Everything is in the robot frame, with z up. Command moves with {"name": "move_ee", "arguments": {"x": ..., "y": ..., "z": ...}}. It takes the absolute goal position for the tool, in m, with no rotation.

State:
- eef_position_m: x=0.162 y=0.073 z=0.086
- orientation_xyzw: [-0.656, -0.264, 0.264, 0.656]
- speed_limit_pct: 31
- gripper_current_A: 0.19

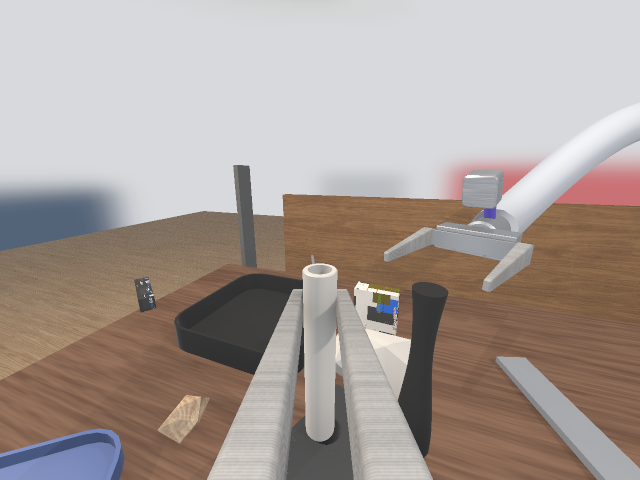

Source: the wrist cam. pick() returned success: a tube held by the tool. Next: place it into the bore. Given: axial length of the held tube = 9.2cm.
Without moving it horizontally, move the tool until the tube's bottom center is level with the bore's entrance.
{"name": "move_ee", "arguments": {"x": 0.162, "y": 0.073, "z": 0.085}}
